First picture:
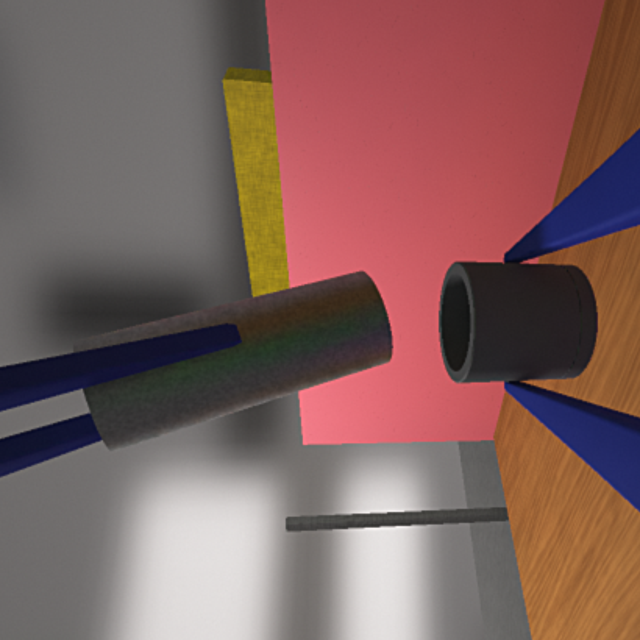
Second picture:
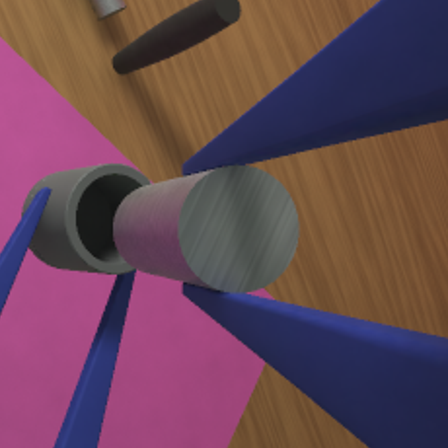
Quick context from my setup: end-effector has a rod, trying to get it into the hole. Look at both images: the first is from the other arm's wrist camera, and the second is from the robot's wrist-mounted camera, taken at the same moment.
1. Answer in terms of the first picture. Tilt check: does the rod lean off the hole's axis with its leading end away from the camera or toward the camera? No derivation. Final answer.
Away

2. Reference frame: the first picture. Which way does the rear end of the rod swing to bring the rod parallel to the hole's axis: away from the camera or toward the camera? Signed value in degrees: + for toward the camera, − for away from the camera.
-8

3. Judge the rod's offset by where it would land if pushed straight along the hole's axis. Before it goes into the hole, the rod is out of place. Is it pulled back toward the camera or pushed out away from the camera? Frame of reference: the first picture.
Pulled back

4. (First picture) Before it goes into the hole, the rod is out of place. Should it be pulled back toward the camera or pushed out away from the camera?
Pushed out

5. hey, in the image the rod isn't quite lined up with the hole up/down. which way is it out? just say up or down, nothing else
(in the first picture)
up

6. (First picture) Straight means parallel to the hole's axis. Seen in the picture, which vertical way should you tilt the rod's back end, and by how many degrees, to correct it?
Up, 15°
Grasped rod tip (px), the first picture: [372, 317]
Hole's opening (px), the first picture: [454, 322]
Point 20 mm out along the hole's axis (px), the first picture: [377, 322]
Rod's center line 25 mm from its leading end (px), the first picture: [269, 346]
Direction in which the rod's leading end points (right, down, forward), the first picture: [0.86, -0.28, 0.43]
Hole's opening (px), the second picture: [116, 218]
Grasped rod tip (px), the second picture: [156, 229]
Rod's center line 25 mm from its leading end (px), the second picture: [184, 229]
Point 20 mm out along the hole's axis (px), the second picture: [153, 217]
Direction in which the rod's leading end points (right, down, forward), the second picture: [-0.24, -0.01, 0.97]
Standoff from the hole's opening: 21.6 mm
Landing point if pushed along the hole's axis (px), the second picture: [116, 229]
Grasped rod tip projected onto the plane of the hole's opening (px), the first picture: [457, 317]
